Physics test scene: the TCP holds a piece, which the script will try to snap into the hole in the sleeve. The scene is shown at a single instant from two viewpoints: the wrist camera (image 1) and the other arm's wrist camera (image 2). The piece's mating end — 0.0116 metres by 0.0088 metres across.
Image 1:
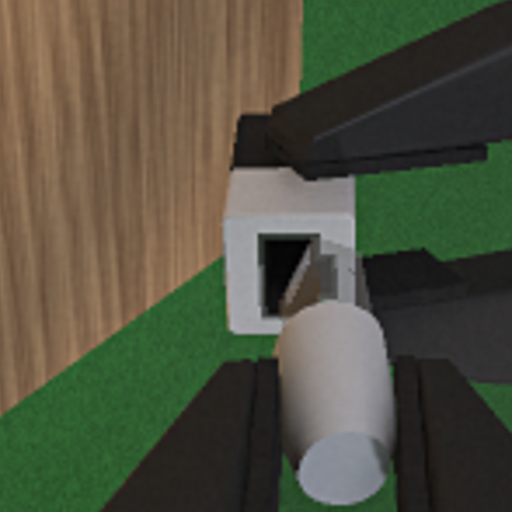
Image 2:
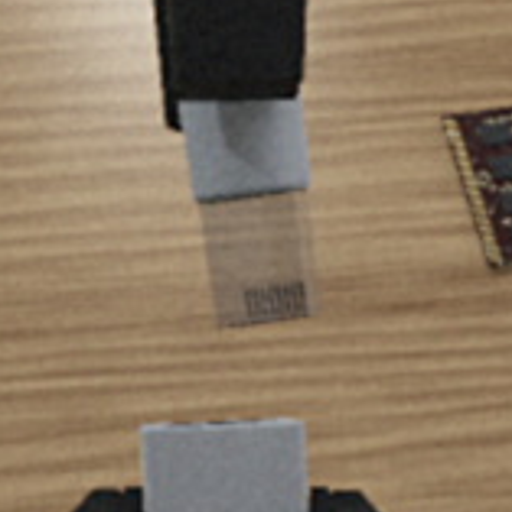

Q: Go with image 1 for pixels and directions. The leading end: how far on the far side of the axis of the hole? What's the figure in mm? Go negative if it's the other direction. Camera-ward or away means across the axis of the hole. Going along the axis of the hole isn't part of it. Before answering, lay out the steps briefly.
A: Image 1: leading end at (319, 277), hole at (290, 276)
Image 2: leading end at (270, 320), hole at (217, 422)
Let g be the gap along the axis, d the offset away from image 1's camera, and s the offset to the right in image 1
s ≈ 4.0 mm
In image 1 it looks -0.2 mm out along the axis: 0.48 g + 0.88 d - 0.02 s = -0.2
In image 2 it looks 12.1 mm out along the axis: 1.0 g - 0.03 s = 12.1
Solving: g = 12.2 mm, d = -6.8 mm
Answer: -6.8
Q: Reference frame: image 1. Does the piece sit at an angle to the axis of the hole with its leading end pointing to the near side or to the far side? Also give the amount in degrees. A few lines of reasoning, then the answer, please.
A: Leading end at (319, 277)
30 mm back along its center line: (338, 424)
If it were straight, that would be at (316, 402)
The difference has a component of 22.0 px to the far side
At about 7.23 px/mm, that's 22.0 / 7.23 = 3.0 mm
Its rear end leans asin(3.0 / 30) = 6° that way, so its leading end points to the near side
Answer: 6 deg to the near side
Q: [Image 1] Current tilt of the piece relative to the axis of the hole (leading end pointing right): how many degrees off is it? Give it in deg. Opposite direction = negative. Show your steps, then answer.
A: Leading end at (319, 277)
30 mm back along its center line: (338, 424)
If it were straight, that would be at (316, 402)
The difference has a component of 23.0 px right
At about 8.72 px/mm, that's 23.0 / 8.72 = 2.6 mm
Its rear end leans asin(2.6 / 30) = 5° that way, so its leading end points left
Answer: -5
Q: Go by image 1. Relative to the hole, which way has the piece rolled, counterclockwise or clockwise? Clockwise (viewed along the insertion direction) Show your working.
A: Across its leading end, its midline runs from (288, 267) to (349, 286)
Matched to the hole, that would run from (286, 278) to (352, 275)
So it's rolled about 24° clockwise
Answer: clockwise
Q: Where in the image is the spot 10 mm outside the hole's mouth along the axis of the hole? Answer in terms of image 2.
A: (214, 342)
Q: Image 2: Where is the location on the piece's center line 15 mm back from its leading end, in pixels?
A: (252, 196)
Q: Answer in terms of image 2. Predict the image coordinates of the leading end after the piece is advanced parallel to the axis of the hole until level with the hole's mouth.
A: (274, 421)
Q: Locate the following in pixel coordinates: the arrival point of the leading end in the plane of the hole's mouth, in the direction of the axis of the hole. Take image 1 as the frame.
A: (320, 234)
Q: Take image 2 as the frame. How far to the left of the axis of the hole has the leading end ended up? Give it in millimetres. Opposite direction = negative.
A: -7.0
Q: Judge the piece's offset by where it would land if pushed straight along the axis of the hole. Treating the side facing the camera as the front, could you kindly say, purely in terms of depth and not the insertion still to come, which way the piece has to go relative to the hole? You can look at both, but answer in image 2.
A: Toward the back
